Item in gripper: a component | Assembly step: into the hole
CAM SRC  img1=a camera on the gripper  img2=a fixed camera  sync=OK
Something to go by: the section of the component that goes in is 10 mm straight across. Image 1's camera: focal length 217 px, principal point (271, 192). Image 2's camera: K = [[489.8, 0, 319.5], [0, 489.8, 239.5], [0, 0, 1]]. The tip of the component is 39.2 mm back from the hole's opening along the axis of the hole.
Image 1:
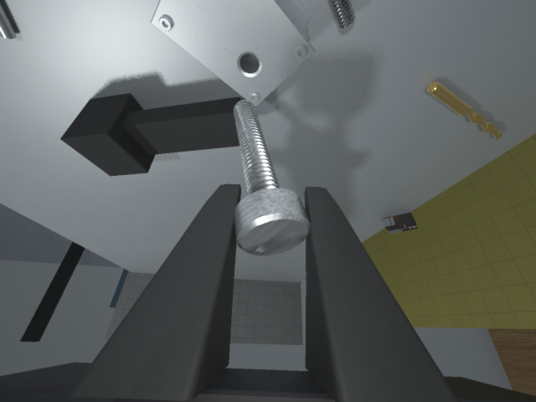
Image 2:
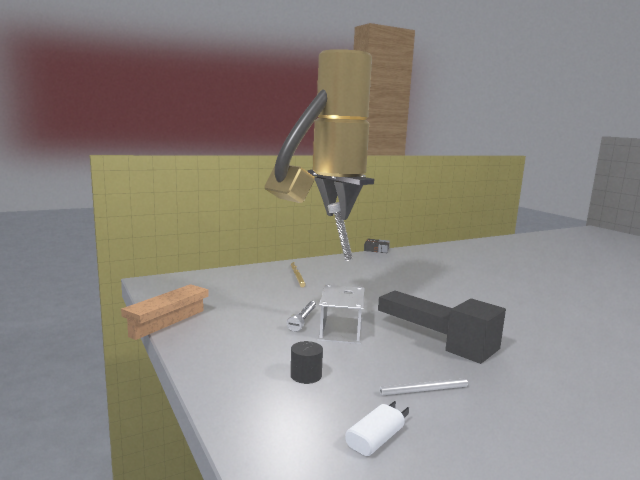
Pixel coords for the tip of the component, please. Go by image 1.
(244, 110)

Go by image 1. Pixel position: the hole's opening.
(249, 64)

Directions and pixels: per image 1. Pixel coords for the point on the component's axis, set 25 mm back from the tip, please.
(252, 142)

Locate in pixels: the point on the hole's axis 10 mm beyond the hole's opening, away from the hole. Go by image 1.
(247, 75)

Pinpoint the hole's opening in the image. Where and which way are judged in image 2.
(348, 292)

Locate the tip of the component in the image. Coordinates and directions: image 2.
(348, 259)

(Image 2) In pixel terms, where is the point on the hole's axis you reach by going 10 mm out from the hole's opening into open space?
(348, 284)

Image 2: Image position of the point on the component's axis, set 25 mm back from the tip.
(344, 238)

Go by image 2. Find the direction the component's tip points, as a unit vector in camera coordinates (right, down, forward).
[0.23, 0.96, 0.17]

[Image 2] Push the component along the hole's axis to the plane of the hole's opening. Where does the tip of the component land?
(347, 291)

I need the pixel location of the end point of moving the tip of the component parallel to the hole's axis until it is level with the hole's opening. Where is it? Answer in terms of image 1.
(251, 63)

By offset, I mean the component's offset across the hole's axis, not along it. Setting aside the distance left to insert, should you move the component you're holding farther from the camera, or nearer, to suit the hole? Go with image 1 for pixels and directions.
Farther

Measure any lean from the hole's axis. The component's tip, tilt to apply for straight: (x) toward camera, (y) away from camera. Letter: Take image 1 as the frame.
x

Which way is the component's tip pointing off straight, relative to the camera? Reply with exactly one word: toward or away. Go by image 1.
away

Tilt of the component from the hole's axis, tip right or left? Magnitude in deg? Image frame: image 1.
10 degrees left
